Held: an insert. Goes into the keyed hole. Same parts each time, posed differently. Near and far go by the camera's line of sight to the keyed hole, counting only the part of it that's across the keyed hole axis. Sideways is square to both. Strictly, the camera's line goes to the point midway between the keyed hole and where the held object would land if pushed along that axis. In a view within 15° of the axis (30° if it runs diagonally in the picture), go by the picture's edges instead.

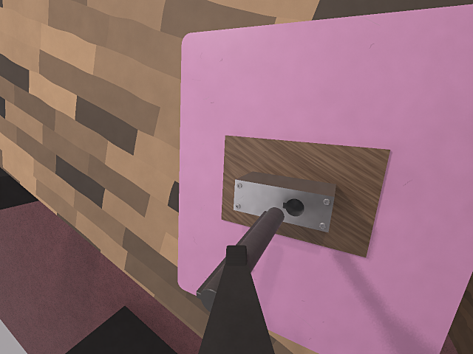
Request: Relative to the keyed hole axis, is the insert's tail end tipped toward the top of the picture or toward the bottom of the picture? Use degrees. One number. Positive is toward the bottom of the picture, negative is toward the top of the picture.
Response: 5
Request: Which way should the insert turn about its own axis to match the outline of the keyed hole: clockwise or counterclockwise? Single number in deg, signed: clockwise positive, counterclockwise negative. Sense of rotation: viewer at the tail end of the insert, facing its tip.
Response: 0
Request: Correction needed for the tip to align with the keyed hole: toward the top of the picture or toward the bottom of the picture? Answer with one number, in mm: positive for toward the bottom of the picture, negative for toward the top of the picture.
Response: -1.9
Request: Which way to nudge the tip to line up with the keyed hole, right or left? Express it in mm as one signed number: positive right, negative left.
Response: 12.2
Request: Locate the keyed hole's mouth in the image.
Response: [294, 207]
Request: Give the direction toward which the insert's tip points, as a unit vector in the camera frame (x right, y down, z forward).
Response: [0.46, -0.28, 0.84]
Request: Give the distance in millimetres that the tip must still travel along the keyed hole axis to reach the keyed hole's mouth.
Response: Unclear from this far: about 6 to 29 mm. A closer look would settle it.

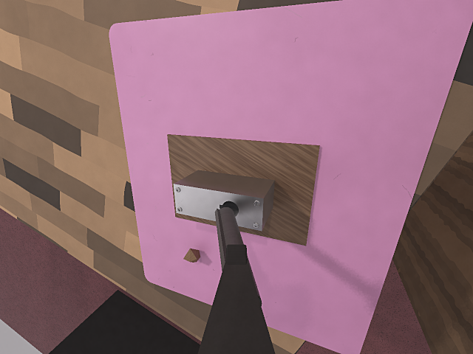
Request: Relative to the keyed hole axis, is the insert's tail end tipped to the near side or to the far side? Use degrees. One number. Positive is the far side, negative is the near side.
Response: -21
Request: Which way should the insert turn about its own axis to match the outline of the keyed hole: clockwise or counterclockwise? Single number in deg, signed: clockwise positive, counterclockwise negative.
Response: -30
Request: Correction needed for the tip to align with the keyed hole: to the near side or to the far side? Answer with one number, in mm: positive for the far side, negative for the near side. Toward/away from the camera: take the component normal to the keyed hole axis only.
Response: 0.1
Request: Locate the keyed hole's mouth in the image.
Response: [230, 209]
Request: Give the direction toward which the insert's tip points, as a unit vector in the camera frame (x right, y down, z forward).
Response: [-0.15, -0.27, 0.95]
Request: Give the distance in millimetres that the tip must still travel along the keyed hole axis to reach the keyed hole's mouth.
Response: 11.2 mm

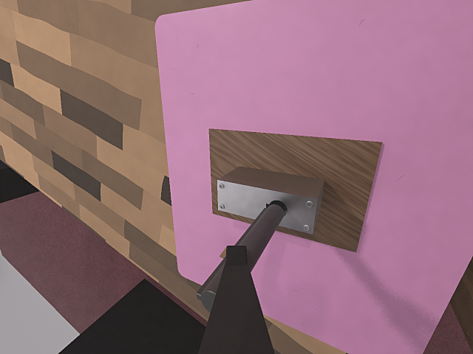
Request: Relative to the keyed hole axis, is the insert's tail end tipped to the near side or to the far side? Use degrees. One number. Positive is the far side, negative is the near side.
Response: 0
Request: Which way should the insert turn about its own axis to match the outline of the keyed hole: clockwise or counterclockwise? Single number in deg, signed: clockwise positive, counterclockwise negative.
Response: 0
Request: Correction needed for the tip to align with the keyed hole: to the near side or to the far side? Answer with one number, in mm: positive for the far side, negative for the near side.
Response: 0.0
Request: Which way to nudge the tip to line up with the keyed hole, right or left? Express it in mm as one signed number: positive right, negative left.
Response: 0.0
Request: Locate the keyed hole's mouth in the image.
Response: [277, 209]
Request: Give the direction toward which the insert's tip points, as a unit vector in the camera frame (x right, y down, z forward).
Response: [0.45, -0.31, 0.83]
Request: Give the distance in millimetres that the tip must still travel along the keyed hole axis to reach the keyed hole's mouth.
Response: 6.5 mm

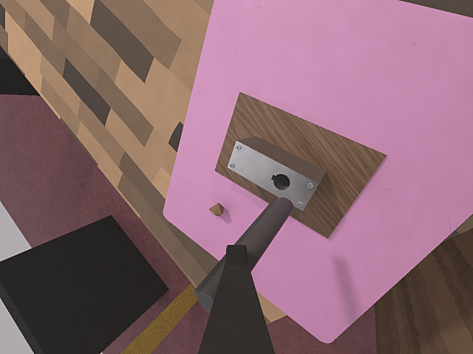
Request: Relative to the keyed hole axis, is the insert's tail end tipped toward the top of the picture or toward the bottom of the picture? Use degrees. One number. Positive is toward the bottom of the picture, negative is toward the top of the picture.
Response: 9
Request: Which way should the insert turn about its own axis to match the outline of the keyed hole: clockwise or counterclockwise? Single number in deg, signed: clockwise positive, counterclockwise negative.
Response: -3
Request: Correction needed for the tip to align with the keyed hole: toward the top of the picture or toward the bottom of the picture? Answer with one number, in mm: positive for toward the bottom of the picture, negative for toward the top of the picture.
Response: -5.9
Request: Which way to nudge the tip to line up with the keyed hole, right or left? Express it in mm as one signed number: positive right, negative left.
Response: -16.4
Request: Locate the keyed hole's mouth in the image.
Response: [281, 182]
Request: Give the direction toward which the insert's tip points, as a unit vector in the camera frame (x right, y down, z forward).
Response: [0.54, -0.40, 0.74]
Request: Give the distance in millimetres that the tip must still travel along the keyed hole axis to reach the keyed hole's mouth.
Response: 40.6 mm

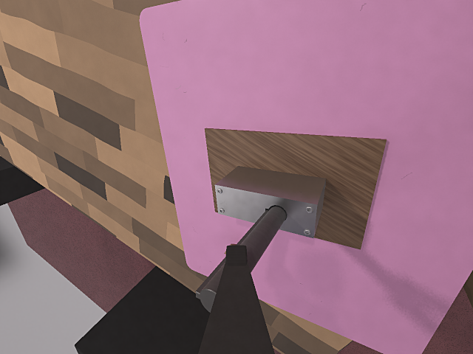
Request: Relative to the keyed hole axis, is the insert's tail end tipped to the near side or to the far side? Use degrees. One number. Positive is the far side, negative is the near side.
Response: -7
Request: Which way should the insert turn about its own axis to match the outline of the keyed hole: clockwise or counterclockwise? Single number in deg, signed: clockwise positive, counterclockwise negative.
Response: -1
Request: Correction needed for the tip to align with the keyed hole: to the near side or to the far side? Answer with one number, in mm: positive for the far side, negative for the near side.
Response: 0.0
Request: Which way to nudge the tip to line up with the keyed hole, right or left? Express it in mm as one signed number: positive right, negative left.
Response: -0.4
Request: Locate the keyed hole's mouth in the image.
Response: [277, 213]
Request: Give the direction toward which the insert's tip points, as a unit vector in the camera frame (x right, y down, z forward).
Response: [0.47, -0.29, 0.83]
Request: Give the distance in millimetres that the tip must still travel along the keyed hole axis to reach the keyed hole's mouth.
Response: 1.1 mm

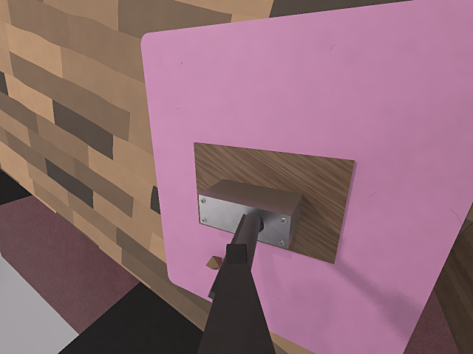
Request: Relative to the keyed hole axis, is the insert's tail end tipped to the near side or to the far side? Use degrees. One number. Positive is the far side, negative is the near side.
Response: -15
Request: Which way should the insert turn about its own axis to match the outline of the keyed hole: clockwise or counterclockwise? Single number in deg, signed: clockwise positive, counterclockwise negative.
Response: -23
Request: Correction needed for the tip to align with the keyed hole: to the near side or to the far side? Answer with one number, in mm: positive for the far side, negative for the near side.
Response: 3.3
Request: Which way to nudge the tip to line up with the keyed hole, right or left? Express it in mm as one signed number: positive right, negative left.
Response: 4.0
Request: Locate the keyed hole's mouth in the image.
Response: [255, 224]
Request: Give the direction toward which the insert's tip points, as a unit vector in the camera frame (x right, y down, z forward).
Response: [0.19, -0.21, 0.96]
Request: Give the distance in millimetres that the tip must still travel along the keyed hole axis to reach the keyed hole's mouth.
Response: 2.4 mm

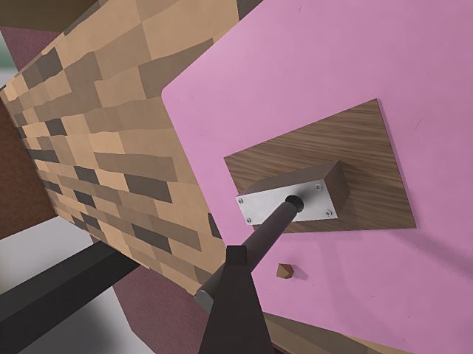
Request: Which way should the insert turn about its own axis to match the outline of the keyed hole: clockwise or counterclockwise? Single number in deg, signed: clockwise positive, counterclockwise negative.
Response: 0
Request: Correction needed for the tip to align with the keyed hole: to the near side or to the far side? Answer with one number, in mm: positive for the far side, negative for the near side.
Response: -0.5
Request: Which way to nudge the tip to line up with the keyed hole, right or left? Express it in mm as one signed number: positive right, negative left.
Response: 0.4
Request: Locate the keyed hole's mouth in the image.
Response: [294, 204]
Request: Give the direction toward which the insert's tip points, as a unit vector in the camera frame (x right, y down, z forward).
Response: [0.58, -0.36, 0.73]
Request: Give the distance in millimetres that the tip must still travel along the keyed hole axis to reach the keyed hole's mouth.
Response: 10.9 mm

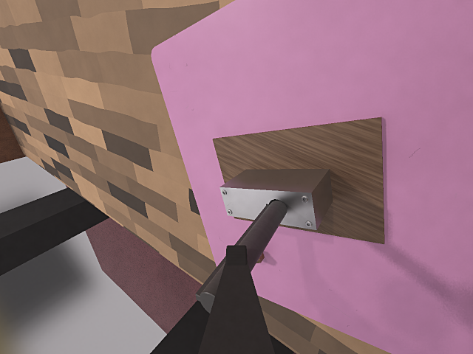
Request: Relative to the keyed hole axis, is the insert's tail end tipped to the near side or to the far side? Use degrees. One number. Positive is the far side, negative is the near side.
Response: -7
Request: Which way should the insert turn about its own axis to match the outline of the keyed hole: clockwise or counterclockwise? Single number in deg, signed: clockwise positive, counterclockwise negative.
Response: -12
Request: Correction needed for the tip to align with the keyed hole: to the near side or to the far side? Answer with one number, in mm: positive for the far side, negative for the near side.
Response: 2.1
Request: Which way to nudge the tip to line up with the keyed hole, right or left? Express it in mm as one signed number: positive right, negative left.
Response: -0.8
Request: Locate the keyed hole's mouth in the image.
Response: [277, 208]
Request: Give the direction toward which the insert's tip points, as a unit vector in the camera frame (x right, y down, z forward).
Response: [0.48, -0.36, 0.80]
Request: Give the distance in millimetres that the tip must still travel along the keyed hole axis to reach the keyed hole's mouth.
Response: 1.9 mm
